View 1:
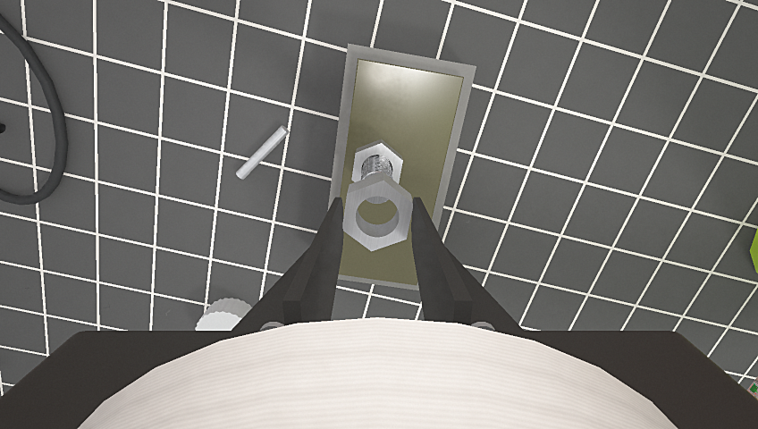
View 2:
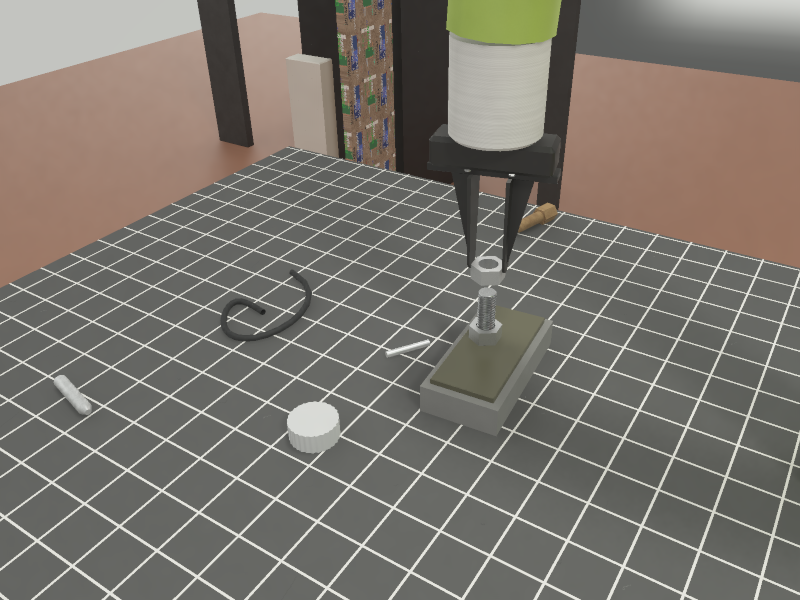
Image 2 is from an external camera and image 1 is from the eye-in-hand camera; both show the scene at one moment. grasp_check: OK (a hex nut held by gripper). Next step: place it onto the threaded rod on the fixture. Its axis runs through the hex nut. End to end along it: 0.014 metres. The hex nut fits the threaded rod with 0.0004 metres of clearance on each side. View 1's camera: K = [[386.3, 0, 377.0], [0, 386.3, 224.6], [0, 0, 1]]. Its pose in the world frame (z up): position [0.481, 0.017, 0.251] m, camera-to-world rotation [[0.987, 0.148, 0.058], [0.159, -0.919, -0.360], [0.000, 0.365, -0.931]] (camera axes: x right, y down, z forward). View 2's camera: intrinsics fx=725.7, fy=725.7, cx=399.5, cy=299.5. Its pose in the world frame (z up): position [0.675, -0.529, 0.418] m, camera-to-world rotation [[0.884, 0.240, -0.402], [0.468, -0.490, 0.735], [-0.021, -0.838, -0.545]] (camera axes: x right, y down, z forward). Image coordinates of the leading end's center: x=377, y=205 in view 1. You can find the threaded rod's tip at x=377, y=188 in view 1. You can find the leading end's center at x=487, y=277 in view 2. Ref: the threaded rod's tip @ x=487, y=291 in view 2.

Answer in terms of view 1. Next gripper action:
Move the hex nut 3.1 mm toward the viewer. Then guide it straight on.
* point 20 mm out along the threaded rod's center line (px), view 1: x=376, y=201
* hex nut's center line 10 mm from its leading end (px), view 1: x=377, y=214
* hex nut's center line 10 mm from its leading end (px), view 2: x=488, y=267
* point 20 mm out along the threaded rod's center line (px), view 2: x=488, y=271
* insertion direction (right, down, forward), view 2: [0.02, 0.84, 0.55]
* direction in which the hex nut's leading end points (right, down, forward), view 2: [0.02, 0.84, 0.55]
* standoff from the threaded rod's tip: 16.1 mm
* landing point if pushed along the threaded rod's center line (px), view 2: x=486, y=293
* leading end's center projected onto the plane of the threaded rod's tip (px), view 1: x=377, y=194
